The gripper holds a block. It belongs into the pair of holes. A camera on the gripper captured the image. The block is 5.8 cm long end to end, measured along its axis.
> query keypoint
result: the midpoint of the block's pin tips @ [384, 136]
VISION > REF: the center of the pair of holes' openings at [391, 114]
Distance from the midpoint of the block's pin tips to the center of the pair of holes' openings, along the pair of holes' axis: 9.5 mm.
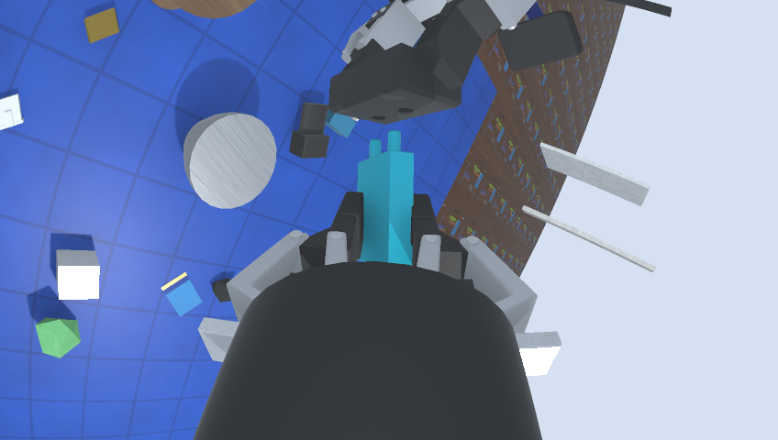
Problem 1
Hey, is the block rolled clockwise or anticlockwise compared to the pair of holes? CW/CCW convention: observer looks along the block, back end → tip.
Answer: Anticlockwise
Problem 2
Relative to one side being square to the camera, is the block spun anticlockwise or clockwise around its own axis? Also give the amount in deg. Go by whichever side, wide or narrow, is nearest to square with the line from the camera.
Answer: Clockwise, 28°
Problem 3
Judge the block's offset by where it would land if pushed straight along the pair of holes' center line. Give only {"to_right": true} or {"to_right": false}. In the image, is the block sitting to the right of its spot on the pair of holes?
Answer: {"to_right": false}
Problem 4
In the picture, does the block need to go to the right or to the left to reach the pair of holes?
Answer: It needs to go to the right.
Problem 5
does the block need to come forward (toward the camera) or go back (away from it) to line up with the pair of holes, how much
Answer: forward, 3.9 mm
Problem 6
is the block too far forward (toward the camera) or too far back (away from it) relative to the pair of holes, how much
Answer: too far back, 3.9 mm
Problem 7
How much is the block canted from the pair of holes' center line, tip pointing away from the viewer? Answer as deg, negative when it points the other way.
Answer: +3
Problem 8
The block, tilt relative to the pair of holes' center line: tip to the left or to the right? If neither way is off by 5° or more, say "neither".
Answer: neither
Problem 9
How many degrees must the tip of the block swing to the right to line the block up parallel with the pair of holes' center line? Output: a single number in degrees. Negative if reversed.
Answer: +1
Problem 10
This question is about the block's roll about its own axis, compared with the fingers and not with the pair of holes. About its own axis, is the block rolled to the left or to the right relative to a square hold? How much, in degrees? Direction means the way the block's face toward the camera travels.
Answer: Right, 29°
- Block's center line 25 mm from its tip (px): [383, 189]
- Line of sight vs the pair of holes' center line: 74°
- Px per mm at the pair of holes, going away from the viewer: 0.6
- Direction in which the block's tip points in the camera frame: [0.02, -1.00, 0.03]
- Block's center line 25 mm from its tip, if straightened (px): [382, 189]
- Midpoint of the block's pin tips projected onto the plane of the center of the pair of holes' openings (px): [385, 116]
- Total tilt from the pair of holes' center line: 3°
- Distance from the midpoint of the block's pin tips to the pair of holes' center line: 4.8 mm
